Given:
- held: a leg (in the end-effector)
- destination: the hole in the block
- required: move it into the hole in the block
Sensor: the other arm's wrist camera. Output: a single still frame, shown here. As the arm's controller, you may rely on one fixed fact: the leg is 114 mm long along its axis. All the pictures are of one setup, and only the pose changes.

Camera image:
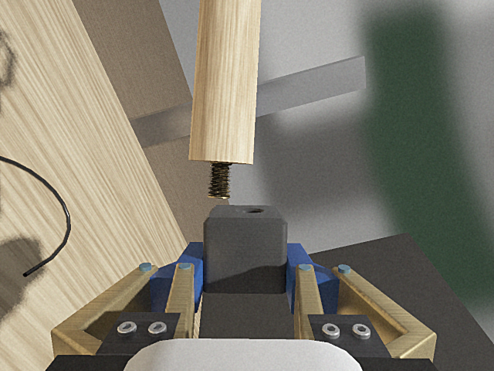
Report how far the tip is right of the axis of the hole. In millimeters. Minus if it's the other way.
-13.9

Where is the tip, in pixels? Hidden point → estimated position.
[218, 197]

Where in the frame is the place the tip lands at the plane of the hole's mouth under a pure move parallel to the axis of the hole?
[218, 216]

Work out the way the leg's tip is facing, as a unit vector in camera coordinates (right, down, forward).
[-0.06, 1.00, 0.04]

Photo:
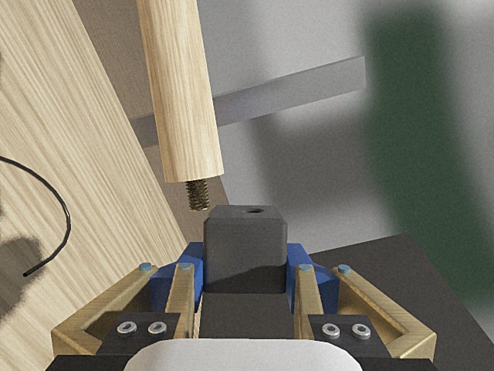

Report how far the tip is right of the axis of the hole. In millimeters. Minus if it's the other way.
-23.1

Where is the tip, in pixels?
[200, 208]

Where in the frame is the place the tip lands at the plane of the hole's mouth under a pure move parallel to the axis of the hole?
[200, 211]

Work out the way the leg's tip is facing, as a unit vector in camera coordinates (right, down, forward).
[0.14, 0.98, 0.14]

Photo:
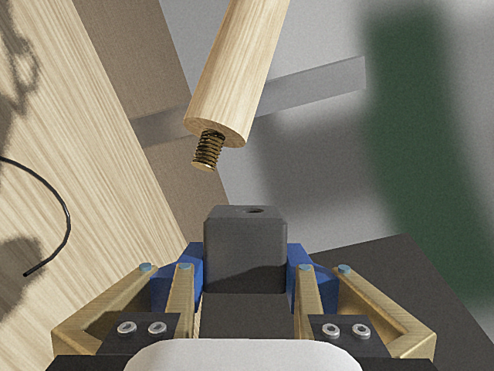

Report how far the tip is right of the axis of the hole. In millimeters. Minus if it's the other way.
-20.4

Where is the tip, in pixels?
[202, 167]

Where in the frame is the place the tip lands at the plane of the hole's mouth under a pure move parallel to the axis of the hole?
[202, 220]

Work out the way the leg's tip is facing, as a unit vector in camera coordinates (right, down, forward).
[-0.29, 0.93, -0.20]

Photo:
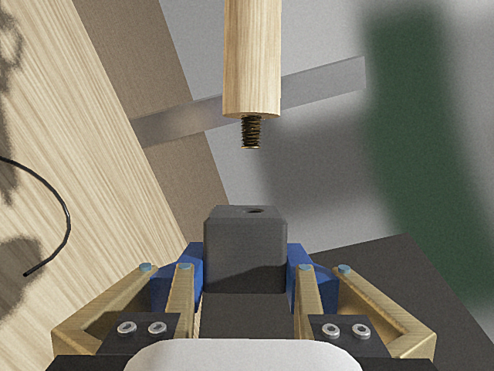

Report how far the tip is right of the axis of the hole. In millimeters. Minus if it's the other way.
0.0

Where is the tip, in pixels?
[250, 148]

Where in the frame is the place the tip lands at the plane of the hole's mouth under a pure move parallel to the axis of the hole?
[250, 210]

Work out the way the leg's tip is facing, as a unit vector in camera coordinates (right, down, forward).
[-0.01, 1.00, 0.10]

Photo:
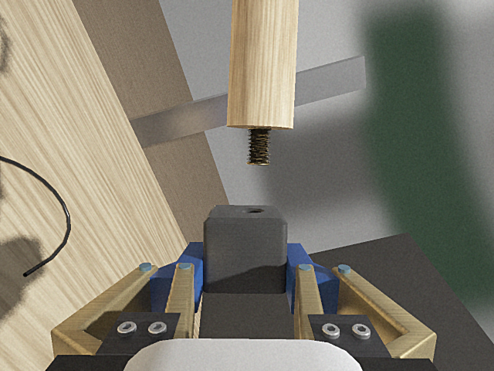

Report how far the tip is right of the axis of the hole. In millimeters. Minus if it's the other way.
3.2

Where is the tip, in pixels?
[257, 164]

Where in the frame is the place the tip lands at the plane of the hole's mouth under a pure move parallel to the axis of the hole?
[257, 218]

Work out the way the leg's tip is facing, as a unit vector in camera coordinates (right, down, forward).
[-0.04, 0.99, 0.13]
